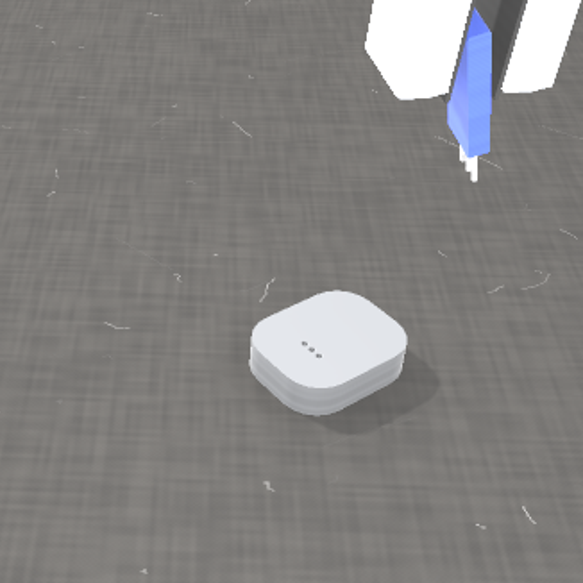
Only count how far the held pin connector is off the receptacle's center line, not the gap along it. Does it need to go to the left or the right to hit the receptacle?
left
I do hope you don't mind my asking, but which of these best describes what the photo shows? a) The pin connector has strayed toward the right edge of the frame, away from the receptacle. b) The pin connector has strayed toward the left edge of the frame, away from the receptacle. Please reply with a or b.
a
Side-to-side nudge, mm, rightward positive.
-24 mm
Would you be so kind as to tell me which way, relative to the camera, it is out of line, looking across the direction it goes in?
Toward the camera
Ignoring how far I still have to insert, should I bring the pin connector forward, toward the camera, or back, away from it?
I should bring it back.
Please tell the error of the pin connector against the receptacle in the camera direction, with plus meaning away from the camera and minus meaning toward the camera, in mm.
-23 mm
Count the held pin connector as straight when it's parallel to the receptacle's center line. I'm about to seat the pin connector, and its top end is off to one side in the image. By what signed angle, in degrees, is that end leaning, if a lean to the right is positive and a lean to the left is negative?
-10°
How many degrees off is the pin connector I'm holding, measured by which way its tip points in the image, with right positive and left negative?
10°
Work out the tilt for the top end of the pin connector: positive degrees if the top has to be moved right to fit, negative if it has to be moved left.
+10°
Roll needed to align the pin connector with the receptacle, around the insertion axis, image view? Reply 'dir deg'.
ccw 24
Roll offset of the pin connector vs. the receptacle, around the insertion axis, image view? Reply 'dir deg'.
cw 24
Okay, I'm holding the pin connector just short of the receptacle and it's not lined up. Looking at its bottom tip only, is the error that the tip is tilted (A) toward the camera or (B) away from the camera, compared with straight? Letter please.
B
